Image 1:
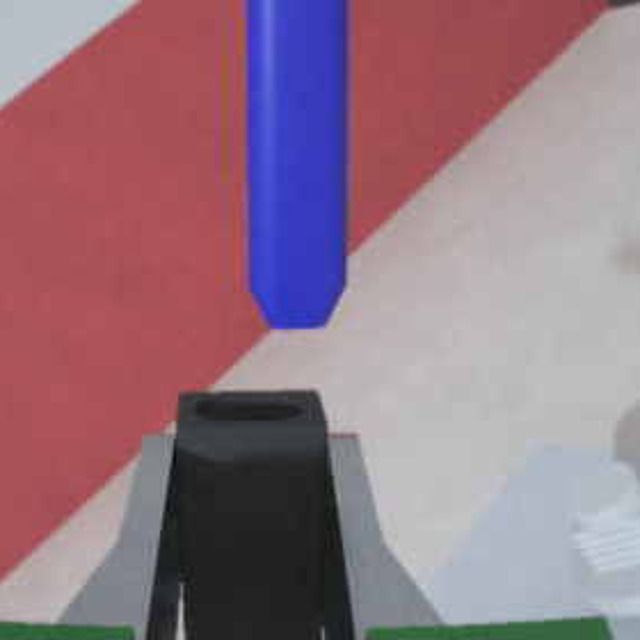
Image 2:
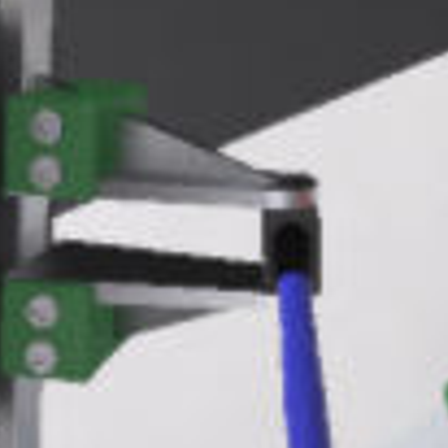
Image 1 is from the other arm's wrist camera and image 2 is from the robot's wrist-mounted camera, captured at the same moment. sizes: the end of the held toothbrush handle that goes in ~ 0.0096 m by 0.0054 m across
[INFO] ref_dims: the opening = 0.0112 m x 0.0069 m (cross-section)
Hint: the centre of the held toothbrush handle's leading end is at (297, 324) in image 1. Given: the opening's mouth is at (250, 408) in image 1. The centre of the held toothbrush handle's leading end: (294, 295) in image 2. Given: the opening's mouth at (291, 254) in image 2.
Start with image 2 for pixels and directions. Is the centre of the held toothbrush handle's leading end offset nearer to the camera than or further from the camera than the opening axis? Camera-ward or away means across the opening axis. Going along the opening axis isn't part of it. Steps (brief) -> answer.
Image 2: leading end at (294, 295), opening at (291, 254)
Image 1: leading end at (297, 324), opening at (250, 408)
Let g be the gap along the axis, d the offset away from image 2's camera, and s the offset to the right in image 2
s ≈ -0.2 mm
In image 2 it looks 6.6 mm out along the axis: 0.25 g + 0.97 d = 6.6
In image 1 it looks 8.1 mm out along the axis: 0.94 g + 0.04 d + 0.35 s = 8.1
Solving: g = 8.5 mm, d = 4.6 mm
Answer: further
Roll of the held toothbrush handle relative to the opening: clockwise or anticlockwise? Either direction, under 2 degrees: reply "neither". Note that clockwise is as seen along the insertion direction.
anticlockwise
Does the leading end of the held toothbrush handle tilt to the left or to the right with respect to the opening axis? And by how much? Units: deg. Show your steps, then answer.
Leading end at (294, 295)
50 mm back along its center line: (306, 411)
If it were straight, that would be at (307, 411)
The difference has a component of 0.7 px to the left
At about 8.0 px/mm, that's 0.7 / 8.0 = 0.1 mm
Its rear end leans asin(0.1 / 50) = 0° that way
Answer: 0 degrees
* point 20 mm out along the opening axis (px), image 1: (249, 208)
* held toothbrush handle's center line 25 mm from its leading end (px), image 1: (297, 65)
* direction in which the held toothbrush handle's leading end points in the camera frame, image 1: [0.01, 0.97, 0.22]
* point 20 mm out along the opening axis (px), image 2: (295, 287)
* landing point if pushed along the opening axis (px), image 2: (293, 280)
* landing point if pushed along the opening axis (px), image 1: (296, 406)
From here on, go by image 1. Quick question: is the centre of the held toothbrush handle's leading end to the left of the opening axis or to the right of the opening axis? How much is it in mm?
right, 4.6 mm
